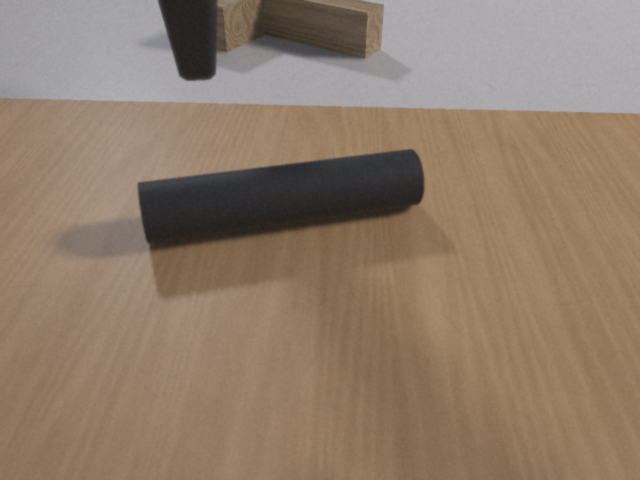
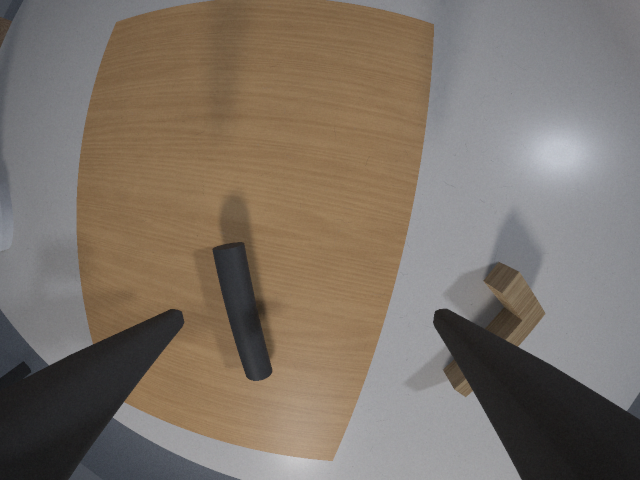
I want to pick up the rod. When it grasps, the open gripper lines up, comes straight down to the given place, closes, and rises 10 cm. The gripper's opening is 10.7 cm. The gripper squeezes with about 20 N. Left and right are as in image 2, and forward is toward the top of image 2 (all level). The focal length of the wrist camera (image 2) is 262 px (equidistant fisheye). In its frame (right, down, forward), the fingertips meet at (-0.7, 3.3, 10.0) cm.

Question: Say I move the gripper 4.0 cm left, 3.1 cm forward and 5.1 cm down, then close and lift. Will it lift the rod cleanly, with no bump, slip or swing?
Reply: No

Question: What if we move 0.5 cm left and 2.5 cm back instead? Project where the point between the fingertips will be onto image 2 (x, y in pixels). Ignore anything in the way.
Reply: (292, 372)
